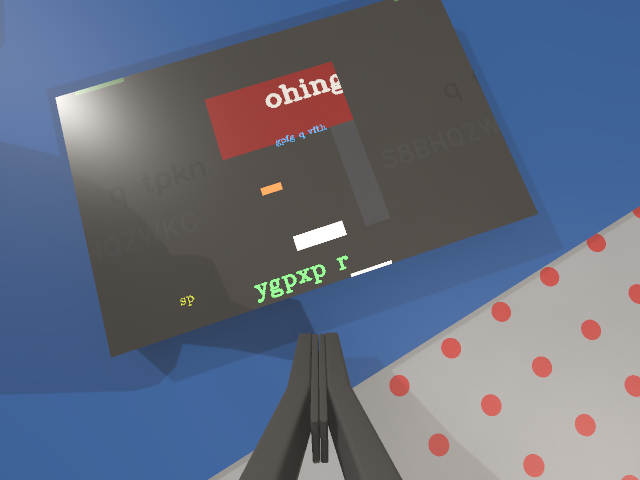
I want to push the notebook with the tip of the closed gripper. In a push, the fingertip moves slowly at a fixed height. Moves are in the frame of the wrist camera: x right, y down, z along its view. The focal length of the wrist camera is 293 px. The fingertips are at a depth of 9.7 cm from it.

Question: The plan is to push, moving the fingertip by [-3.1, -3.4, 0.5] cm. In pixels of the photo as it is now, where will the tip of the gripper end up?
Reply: [229, 247]

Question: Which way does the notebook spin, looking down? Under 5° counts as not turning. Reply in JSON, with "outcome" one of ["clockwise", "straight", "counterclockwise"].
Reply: {"outcome": "clockwise"}

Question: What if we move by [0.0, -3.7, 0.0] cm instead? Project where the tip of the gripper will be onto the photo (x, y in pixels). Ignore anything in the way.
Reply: [319, 240]
